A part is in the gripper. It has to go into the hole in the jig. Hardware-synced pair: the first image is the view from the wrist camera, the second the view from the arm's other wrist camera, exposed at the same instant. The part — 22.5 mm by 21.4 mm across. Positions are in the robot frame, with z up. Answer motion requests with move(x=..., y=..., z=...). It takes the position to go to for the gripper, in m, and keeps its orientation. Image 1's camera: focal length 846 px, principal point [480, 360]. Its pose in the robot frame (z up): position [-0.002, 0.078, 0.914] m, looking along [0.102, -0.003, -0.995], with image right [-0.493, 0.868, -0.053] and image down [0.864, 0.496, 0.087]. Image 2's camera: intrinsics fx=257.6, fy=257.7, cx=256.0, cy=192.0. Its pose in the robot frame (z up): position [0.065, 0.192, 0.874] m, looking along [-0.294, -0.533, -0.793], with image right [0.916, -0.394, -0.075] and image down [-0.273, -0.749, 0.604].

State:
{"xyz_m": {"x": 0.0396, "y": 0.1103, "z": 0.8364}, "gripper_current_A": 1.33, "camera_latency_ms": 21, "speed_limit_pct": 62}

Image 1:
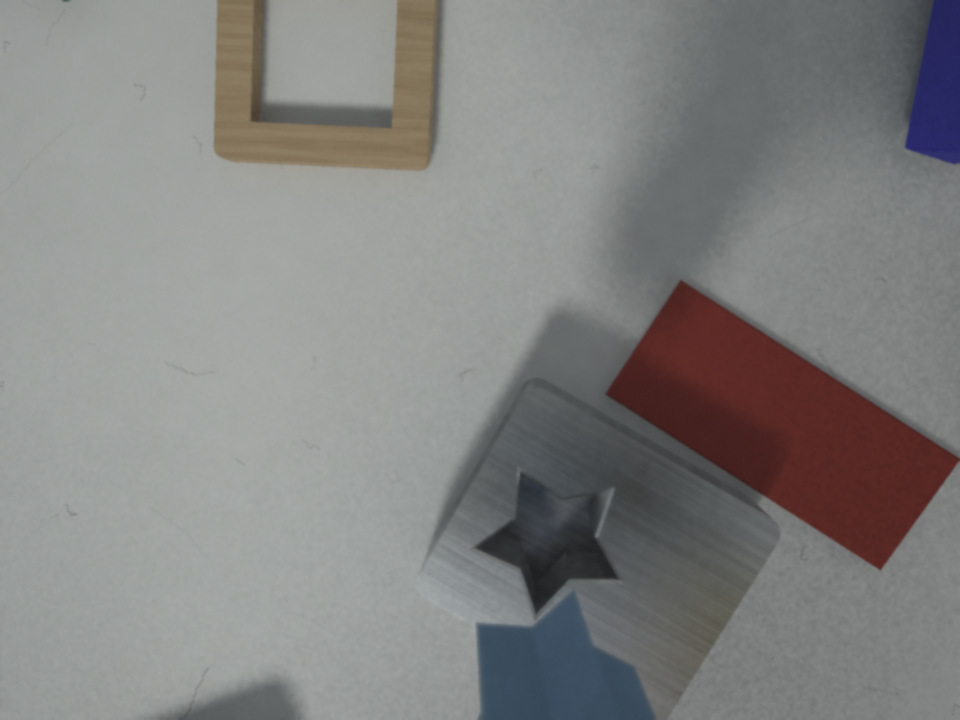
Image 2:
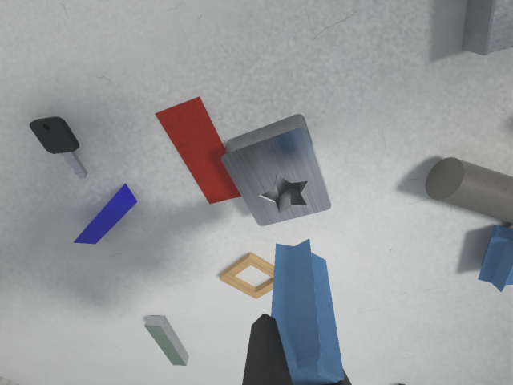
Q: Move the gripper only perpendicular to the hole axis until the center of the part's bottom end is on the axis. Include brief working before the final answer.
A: Now at {"x": 0.0396, "y": 0.1103, "z": 0.8364}
Move by {"x": -0.0042, "y": 0.0001, "z": 0.0000}
x: 0.0396 - 0.0042 = 0.0354
y: 0.1103 + 0.0001 = 0.1104
z: 0.8364 + 0.0000 = 0.8364
=> move(x=0.0354, y=0.1104, z=0.8364)
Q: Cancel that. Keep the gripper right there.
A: move(x=0.0396, y=0.1103, z=0.8364)
